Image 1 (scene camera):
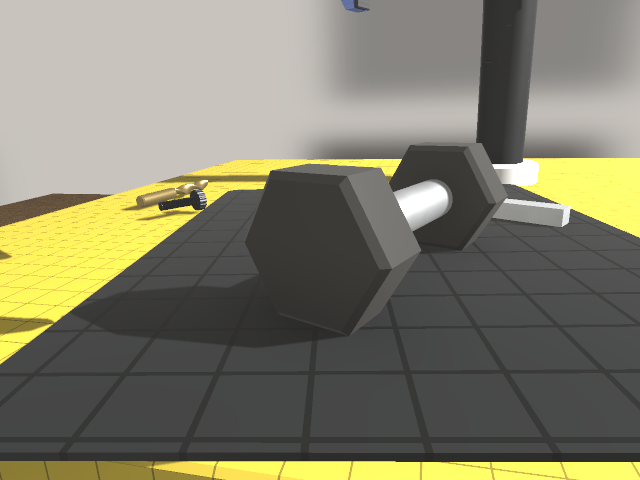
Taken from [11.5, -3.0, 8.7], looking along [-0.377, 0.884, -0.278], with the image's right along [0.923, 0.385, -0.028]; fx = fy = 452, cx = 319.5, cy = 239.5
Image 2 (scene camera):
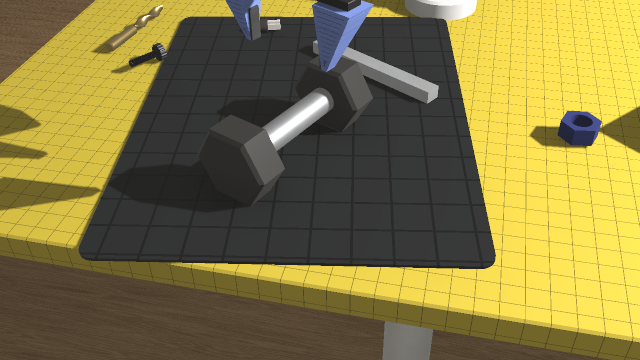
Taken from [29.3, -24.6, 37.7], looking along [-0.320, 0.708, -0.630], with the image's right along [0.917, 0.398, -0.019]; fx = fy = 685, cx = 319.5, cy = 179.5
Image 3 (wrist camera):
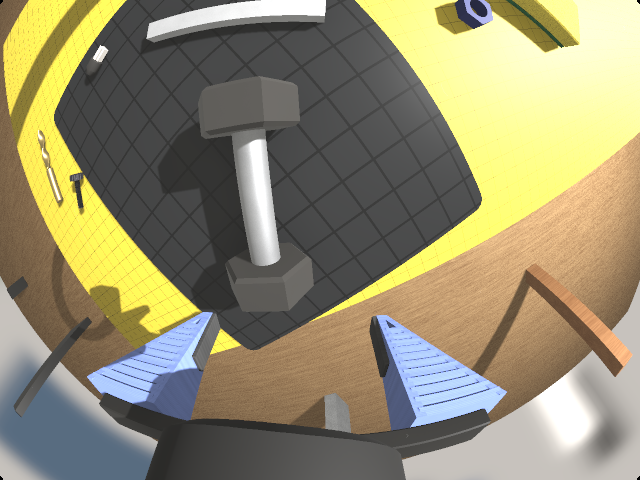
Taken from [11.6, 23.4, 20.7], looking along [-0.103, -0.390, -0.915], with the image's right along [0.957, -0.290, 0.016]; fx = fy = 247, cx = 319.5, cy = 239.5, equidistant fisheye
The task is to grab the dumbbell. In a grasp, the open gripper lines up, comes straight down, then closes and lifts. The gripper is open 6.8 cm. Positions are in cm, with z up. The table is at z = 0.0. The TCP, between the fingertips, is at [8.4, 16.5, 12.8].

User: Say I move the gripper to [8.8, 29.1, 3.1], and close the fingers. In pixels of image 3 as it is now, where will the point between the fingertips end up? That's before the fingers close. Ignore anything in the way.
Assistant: [254, 76]

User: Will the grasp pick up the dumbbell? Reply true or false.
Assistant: false

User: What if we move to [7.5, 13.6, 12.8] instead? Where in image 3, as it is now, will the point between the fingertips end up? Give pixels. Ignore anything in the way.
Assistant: [296, 365]

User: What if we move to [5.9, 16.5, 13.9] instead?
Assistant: [236, 351]

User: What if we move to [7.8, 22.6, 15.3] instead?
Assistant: [182, 220]
